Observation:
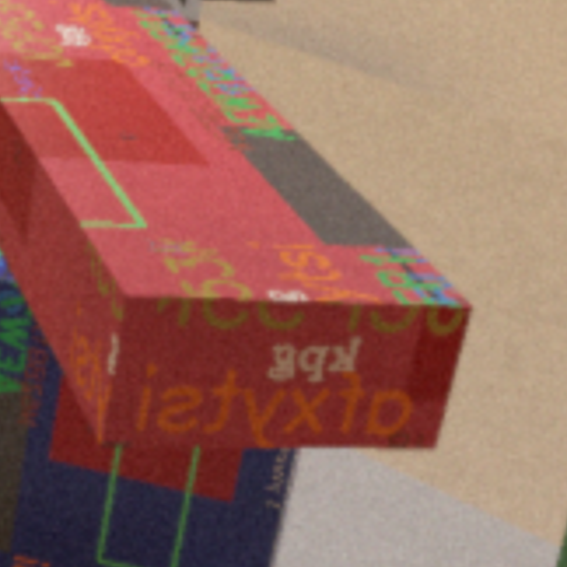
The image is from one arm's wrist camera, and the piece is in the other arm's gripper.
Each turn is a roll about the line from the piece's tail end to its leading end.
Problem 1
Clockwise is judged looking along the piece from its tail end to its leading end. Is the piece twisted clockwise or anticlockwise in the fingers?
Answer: anticlockwise
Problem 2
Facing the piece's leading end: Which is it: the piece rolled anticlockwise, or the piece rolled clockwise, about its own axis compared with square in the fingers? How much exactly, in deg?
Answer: 1.6° clockwise
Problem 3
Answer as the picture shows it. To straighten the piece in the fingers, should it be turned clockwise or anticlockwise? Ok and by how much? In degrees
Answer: 1.6° anticlockwise
